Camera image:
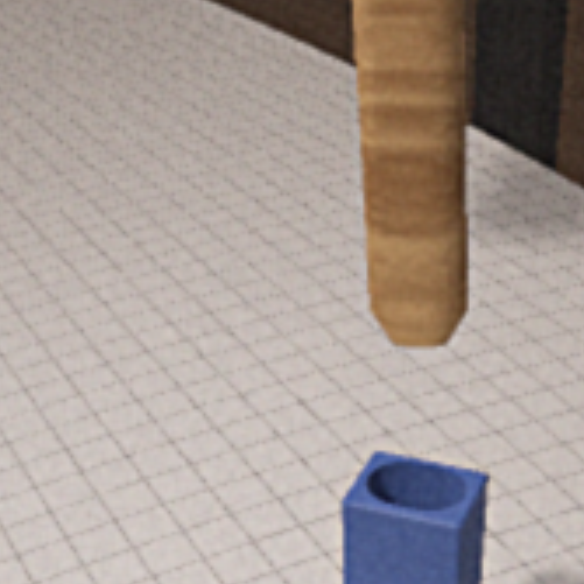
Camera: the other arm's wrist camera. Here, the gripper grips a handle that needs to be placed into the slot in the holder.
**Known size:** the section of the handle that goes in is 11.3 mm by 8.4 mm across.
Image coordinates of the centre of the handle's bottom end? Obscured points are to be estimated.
(419, 339)
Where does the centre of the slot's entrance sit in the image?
(416, 485)
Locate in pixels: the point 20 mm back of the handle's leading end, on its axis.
(414, 173)
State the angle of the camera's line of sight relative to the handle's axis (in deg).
69
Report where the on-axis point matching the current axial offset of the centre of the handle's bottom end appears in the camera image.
(419, 347)
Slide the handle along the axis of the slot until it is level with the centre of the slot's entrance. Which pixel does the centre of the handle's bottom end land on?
(416, 477)
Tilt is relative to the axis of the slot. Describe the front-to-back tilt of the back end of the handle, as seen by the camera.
Leaning away from the camera
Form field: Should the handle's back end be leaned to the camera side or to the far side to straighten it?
The back end should be leaned 7° to the camera side.
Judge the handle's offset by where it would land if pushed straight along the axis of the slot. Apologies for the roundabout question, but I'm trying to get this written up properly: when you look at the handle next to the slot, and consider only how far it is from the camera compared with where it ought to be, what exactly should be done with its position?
Move it closer to the camera
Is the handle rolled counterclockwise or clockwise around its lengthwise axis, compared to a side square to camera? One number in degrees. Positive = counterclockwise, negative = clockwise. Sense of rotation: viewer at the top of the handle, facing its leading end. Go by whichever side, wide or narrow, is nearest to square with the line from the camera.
-13
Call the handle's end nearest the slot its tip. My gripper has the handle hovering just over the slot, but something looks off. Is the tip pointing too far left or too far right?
Too far right.
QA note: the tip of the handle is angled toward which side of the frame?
Right
